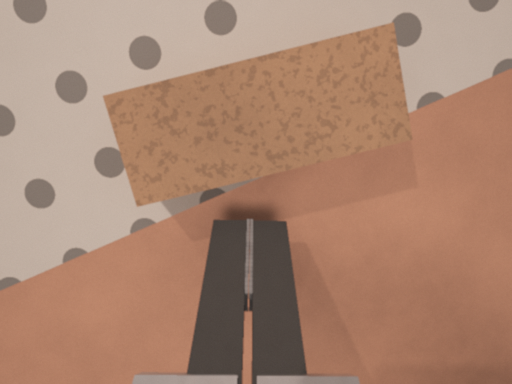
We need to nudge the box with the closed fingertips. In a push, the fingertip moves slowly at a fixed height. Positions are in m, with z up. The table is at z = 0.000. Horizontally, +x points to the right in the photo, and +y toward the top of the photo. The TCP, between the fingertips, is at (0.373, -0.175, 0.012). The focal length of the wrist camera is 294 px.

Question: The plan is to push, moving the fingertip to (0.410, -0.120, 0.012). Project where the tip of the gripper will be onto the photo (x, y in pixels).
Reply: (354, 74)

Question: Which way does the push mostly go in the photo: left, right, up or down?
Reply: up

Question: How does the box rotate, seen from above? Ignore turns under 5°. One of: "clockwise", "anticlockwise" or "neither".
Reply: anticlockwise

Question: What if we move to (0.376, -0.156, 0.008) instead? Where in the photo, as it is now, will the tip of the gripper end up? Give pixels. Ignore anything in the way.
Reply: (256, 176)

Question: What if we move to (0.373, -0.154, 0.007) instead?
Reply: (249, 169)
